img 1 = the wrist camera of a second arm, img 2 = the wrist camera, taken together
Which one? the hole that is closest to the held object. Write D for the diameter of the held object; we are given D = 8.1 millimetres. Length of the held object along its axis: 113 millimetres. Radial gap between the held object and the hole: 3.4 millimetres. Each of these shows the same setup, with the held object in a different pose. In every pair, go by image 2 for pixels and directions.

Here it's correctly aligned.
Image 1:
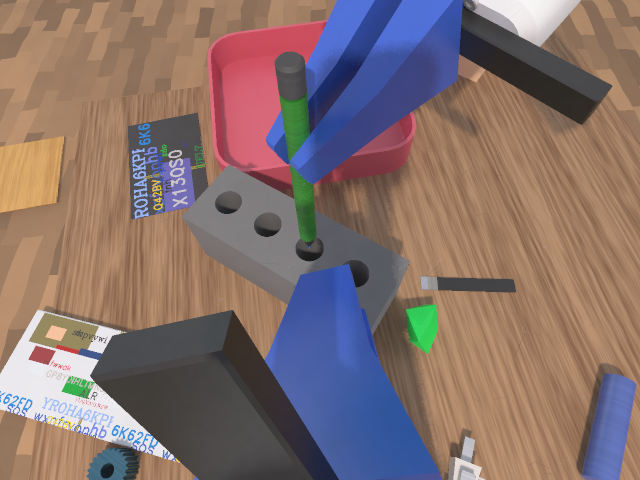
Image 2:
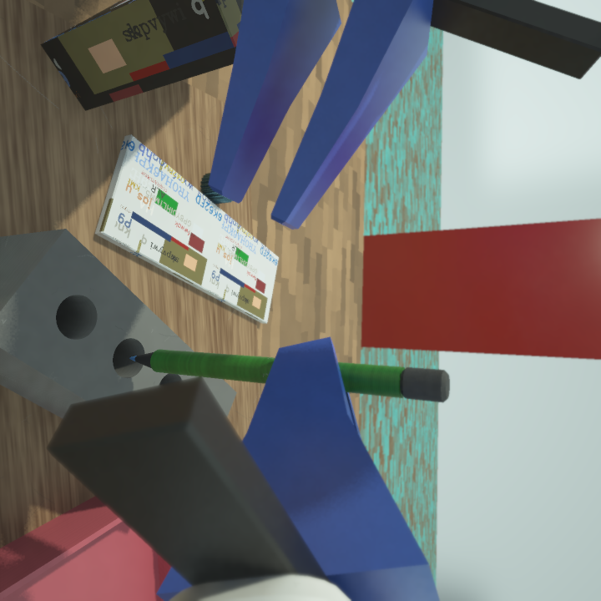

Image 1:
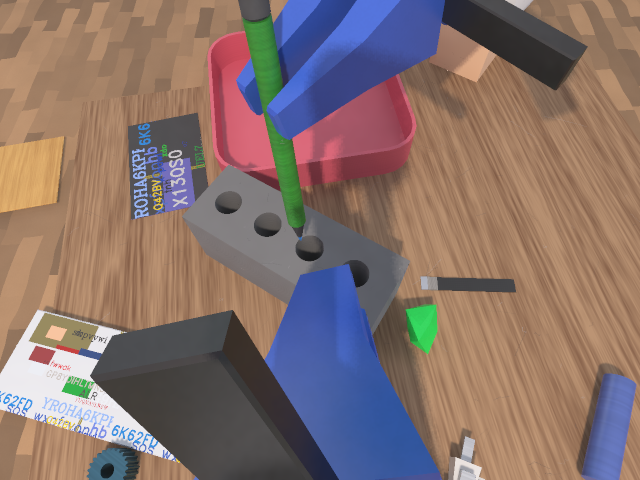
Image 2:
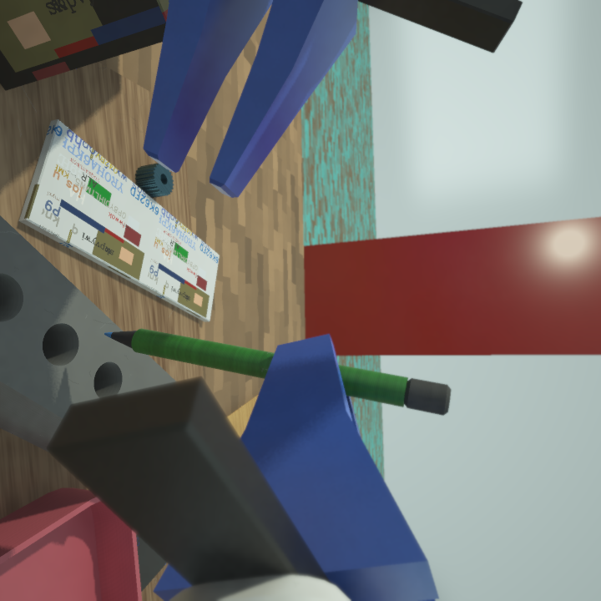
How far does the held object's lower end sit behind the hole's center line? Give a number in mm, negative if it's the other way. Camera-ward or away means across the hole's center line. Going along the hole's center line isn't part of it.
3.6
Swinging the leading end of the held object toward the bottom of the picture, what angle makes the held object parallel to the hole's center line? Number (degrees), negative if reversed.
10

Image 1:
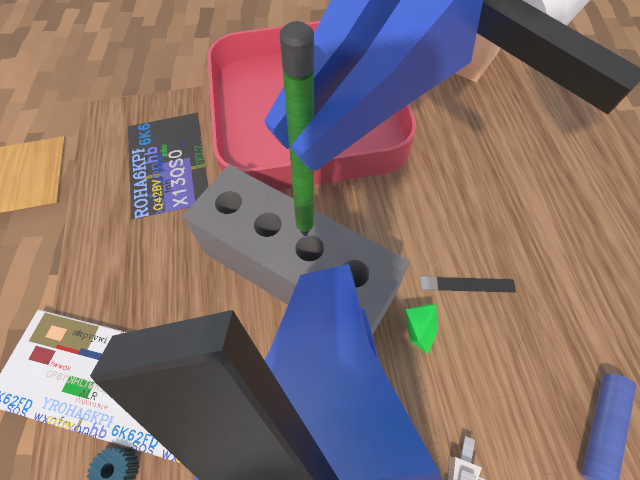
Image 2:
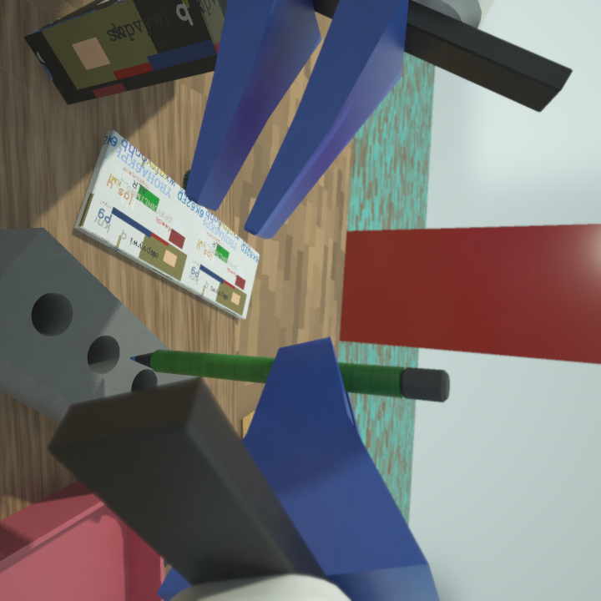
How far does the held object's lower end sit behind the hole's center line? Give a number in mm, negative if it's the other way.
1.6
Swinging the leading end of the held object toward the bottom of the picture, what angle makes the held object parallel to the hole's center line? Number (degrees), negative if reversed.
-2

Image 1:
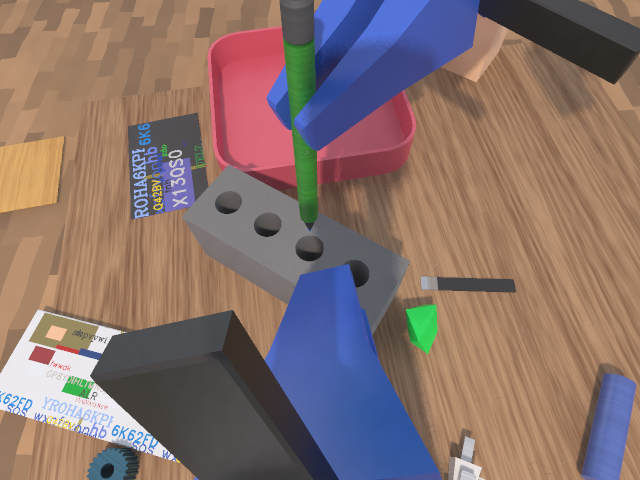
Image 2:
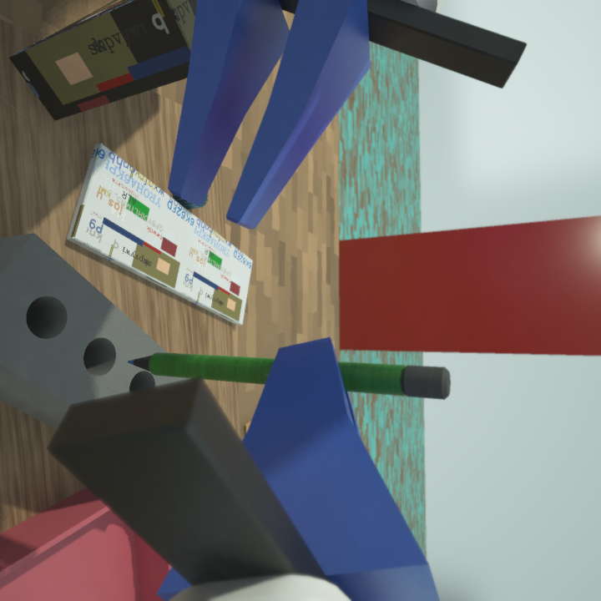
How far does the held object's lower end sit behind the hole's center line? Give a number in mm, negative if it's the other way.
-0.7
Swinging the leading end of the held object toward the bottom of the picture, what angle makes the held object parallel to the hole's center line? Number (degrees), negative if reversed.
1
